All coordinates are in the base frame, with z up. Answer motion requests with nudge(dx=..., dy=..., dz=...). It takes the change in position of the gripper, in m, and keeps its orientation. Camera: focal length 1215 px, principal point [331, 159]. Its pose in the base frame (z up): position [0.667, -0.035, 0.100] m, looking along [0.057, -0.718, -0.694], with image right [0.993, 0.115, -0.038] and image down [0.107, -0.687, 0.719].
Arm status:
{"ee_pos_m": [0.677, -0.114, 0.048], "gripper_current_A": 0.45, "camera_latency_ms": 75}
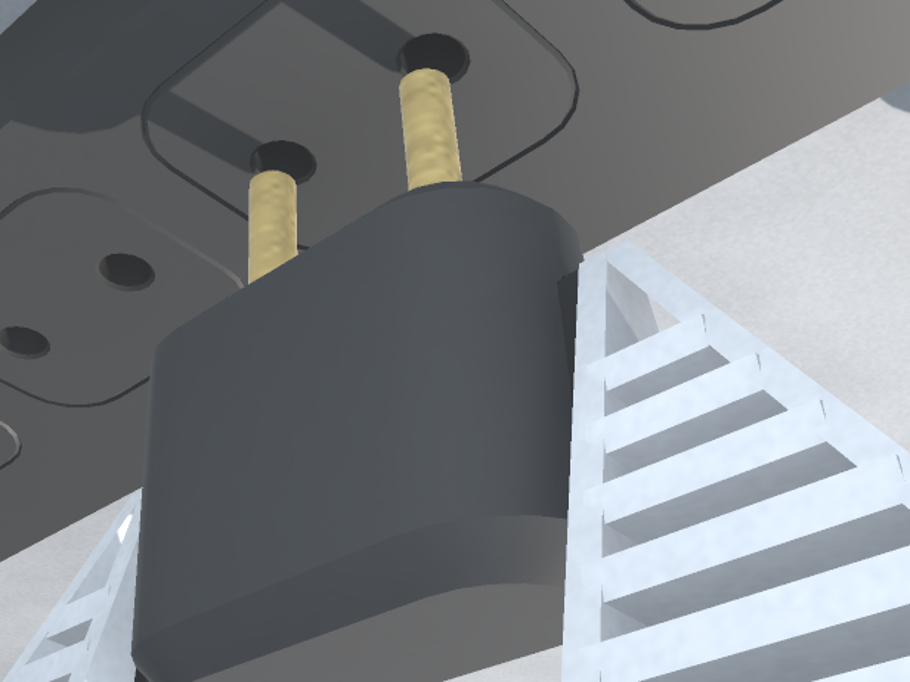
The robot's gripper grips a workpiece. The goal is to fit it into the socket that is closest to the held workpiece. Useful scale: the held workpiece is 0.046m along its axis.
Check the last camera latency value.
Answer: 75 ms
